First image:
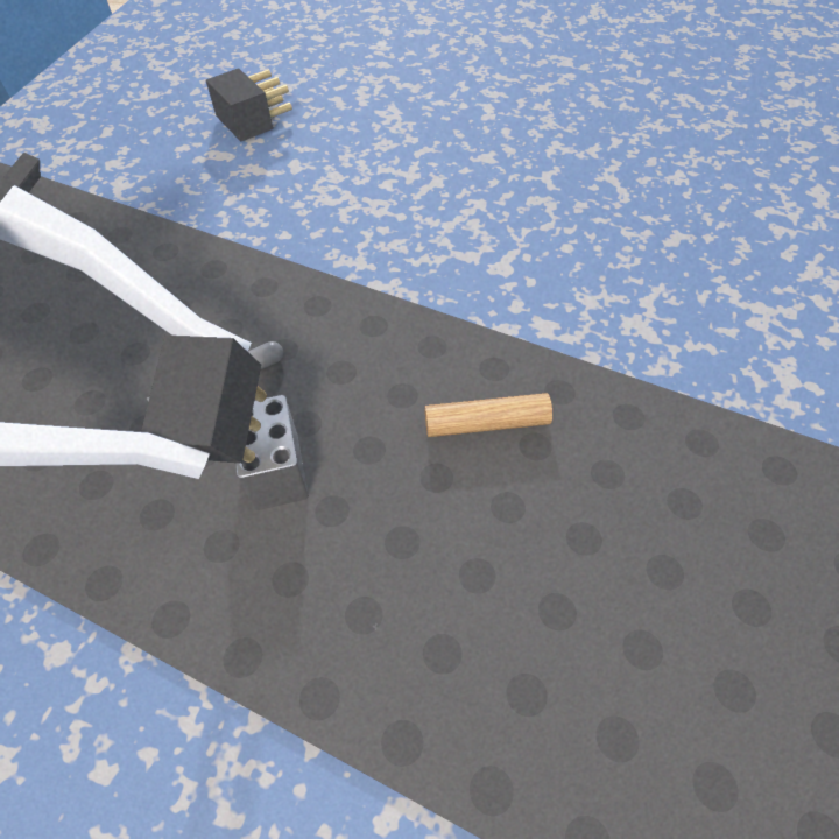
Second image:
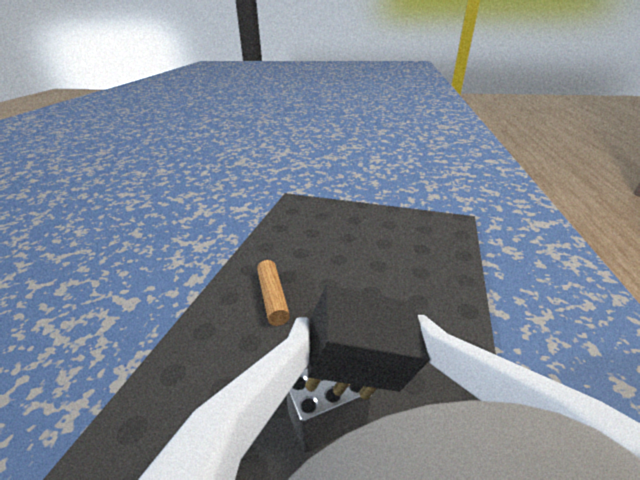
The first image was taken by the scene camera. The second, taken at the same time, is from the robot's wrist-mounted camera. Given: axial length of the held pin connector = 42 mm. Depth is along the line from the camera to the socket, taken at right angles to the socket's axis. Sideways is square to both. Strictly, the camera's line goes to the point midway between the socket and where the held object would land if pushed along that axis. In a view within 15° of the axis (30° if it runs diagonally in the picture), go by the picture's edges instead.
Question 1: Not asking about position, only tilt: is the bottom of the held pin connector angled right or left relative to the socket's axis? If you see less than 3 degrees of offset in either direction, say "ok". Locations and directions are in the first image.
Right
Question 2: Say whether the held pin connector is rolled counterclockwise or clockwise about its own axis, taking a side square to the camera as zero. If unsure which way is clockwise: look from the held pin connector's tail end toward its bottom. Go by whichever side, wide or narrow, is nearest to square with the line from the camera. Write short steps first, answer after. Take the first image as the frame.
Across its bottom, its midline runs from x=234, y=459 to x=247, y=391
Square to the camera, that would run from x=219, y=454 to x=261, y=396
So it's rolled about 27° counterclockwise
Answer: Counterclockwise
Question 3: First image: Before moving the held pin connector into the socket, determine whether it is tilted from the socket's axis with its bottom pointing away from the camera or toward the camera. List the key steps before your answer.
Bottom at x=240, y=425
30 mm back along its center line: x=204, y=400
If it were straight, that would be at x=219, y=377
The difference has a component of 12.8 px toward the camera
At about 2.23 px/mm, that's 12.8 / 2.23 = 5.7 mm
Its tail end leans asin(5.7 / 30) = 11° that way, so its bottom points away from the camera
Answer: Away
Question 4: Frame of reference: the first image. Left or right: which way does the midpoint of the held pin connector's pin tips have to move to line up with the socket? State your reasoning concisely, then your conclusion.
Bottom at x=240, y=425, socket at x=262, y=433
Gap along the axis ≈ 11.7 mm
Pushed straight in, it lands at x=247, y=441
Its miss has a component of 15.8 px left
Scale that way ≈ 2.56 px/mm
Offset = 15.8 / 2.56 = 6.2 mm
Answer: Right
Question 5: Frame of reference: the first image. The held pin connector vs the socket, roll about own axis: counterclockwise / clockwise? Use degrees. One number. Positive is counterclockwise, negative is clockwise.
-23
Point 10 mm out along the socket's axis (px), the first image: x=256, y=420
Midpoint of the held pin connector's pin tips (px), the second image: x=337, y=376
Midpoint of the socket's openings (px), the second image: x=327, y=383
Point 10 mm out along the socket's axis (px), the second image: x=327, y=370
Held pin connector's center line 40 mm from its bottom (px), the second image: x=373, y=323
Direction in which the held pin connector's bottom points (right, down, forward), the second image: [-0.29, 0.73, 0.62]
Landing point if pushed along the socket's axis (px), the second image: x=337, y=392
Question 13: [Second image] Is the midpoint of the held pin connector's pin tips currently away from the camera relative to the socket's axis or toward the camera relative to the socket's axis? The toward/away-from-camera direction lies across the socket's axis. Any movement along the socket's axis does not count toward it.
Toward
